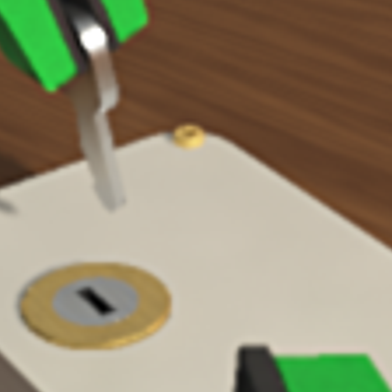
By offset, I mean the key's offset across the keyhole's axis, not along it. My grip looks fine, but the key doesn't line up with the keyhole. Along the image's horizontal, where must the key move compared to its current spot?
To the left of it.
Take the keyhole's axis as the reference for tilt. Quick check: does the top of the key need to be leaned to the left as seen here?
No.
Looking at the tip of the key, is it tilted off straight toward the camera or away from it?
Away
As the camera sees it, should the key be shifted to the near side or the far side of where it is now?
the near side
